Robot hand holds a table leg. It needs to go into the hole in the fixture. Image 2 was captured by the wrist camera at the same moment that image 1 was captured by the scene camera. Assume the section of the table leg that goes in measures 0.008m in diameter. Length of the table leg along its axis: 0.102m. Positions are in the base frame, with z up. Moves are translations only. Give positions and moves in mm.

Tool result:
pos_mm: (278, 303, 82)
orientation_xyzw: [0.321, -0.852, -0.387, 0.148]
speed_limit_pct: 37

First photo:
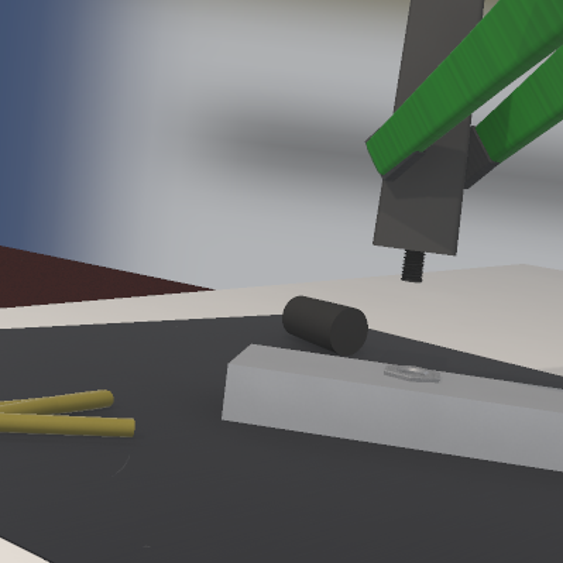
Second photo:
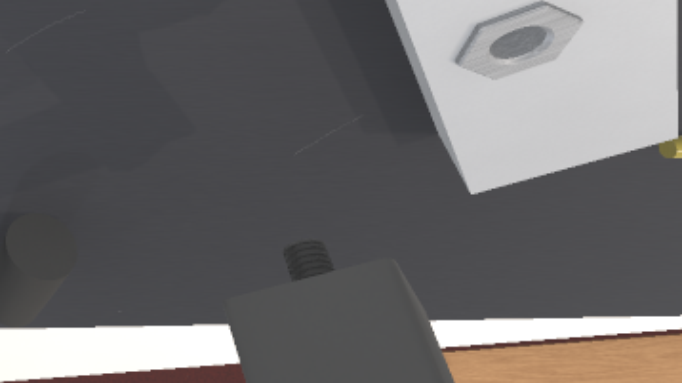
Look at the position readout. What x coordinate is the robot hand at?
278
